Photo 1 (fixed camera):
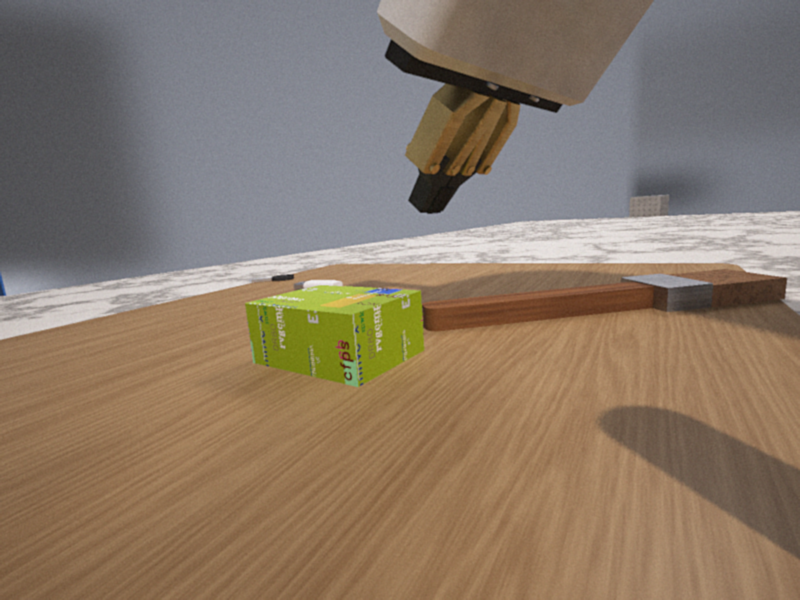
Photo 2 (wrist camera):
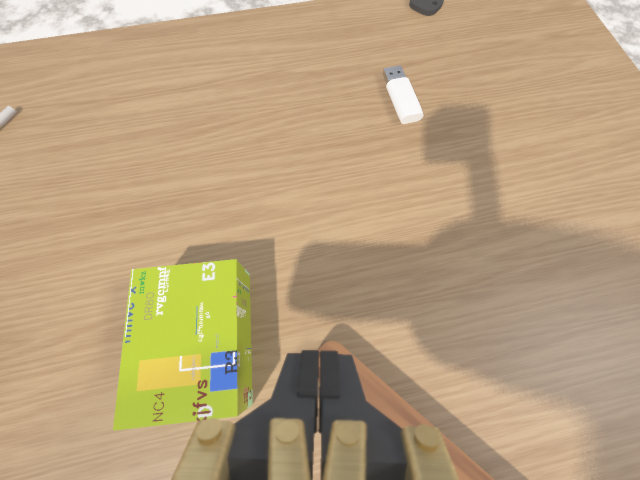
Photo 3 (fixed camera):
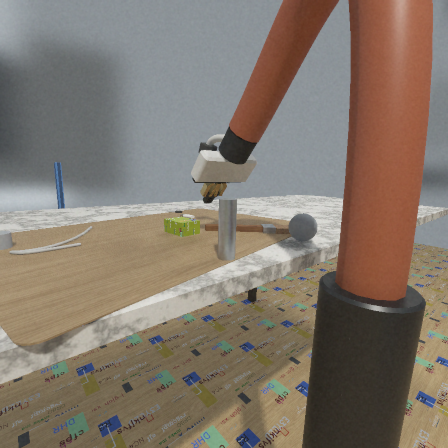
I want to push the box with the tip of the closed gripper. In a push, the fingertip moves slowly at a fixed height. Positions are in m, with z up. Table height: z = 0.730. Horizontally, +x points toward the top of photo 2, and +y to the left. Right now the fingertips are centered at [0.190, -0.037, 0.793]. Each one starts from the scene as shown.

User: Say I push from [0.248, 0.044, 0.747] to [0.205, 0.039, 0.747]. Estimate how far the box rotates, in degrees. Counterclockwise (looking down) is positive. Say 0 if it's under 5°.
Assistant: 23

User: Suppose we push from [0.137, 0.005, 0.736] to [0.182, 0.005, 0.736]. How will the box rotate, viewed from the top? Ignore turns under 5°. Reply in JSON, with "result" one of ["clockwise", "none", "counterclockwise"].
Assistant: {"result": "counterclockwise"}

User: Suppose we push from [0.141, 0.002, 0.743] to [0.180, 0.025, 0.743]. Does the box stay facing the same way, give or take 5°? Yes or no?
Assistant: No
